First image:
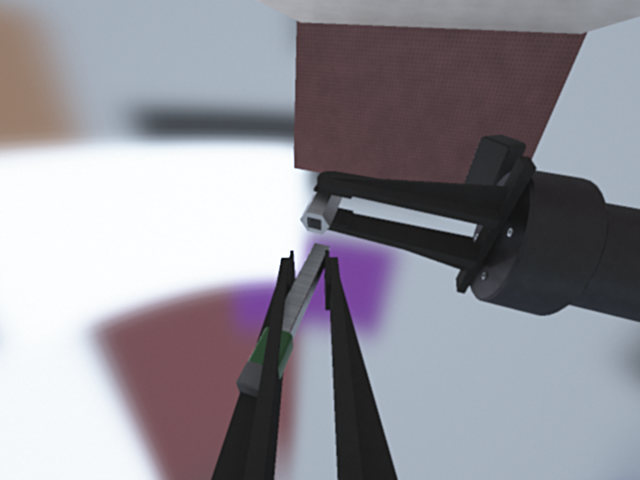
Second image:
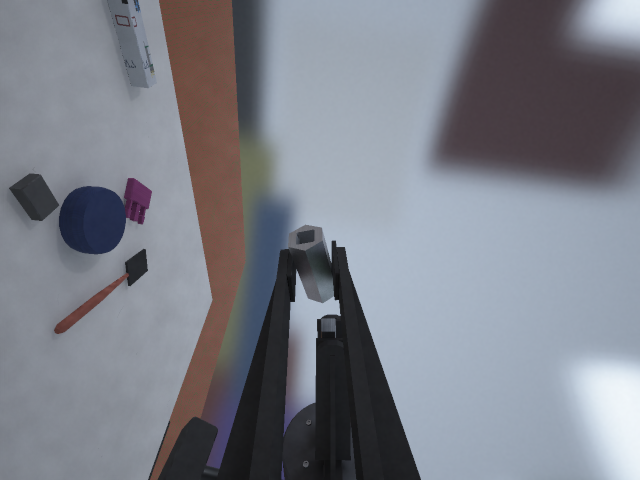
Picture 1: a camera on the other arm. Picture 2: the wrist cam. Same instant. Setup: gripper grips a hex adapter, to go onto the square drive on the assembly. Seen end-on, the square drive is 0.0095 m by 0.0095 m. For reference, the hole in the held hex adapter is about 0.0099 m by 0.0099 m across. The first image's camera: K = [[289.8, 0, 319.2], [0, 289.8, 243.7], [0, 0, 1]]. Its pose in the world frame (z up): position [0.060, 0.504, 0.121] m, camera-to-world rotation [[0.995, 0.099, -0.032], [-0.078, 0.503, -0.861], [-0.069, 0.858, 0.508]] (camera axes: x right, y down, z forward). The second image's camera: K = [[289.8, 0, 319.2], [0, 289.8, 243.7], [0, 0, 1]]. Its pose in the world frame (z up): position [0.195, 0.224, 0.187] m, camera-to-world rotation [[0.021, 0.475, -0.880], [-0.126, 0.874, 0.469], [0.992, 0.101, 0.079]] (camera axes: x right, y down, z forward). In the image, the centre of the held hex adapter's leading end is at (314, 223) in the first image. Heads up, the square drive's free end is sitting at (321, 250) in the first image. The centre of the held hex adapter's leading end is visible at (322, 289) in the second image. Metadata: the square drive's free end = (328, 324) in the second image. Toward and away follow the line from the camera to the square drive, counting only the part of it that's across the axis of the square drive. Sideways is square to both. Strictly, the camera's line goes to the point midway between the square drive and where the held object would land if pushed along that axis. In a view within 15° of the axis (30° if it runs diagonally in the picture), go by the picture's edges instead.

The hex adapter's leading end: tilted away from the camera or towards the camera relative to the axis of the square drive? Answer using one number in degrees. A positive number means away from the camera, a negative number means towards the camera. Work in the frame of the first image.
10
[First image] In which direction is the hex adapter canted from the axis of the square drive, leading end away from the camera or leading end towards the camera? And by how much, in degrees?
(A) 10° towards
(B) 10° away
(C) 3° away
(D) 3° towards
B
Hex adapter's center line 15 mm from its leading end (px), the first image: (321, 208)
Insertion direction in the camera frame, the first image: [-0.30, 0.60, -0.74]
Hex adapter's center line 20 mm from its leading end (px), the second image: (315, 268)
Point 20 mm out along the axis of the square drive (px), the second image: (327, 305)
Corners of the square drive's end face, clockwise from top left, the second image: (321, 318), (335, 318), (335, 331), (320, 331)
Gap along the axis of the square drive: 20.6 mm
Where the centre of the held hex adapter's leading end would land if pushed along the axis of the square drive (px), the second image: (323, 309)
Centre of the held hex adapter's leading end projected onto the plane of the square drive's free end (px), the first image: (303, 242)
